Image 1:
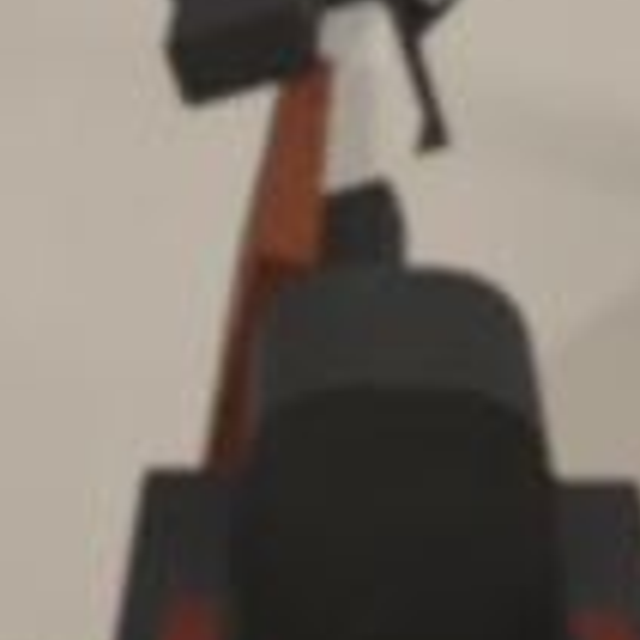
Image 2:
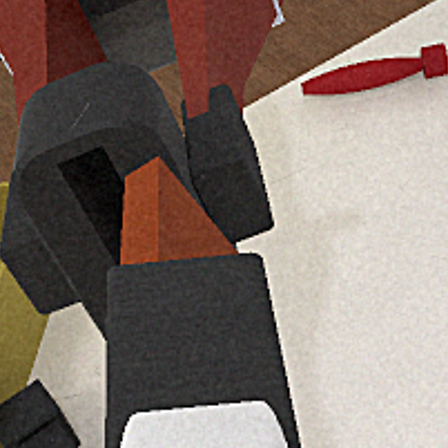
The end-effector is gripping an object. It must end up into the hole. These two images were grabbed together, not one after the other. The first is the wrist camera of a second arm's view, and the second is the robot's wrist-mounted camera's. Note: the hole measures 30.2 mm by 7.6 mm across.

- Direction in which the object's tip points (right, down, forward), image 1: [-0.07, 0.32, -0.94]
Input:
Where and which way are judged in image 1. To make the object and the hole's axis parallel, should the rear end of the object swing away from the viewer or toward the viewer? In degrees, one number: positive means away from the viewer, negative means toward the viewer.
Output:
2
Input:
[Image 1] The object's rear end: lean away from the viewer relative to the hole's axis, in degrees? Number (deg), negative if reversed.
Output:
-2
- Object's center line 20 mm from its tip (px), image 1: (269, 271)
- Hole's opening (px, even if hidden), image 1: (385, 446)
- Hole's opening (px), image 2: (122, 230)
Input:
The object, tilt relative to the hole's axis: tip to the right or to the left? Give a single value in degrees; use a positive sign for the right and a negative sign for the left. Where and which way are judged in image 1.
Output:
-2
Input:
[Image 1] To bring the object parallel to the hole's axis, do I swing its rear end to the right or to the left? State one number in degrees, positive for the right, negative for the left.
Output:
-2
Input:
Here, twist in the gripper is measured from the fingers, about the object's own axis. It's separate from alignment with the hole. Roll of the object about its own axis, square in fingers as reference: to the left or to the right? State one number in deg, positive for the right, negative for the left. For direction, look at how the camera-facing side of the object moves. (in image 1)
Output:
31
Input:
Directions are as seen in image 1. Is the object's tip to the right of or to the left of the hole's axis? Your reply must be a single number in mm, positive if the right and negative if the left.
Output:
-12.4
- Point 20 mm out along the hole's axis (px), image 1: (381, 328)
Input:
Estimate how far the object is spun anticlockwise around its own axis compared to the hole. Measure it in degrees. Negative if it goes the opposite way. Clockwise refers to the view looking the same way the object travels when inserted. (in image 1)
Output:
12
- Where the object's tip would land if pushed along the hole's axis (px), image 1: (248, 439)
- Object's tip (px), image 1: (253, 384)
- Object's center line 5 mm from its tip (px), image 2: (200, 253)
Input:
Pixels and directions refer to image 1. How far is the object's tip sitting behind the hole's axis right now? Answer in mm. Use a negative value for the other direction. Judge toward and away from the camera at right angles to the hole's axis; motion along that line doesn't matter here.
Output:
-0.3
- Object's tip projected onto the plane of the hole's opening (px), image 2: (194, 200)
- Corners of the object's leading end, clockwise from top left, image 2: (125, 176), (158, 155), (267, 287), (235, 304)
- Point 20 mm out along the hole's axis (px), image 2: (124, 313)
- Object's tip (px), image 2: (199, 234)
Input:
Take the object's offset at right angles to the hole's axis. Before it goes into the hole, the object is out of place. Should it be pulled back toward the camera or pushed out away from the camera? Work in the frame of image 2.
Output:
Pushed out
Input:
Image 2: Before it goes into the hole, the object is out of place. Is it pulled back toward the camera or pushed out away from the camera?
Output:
Pulled back
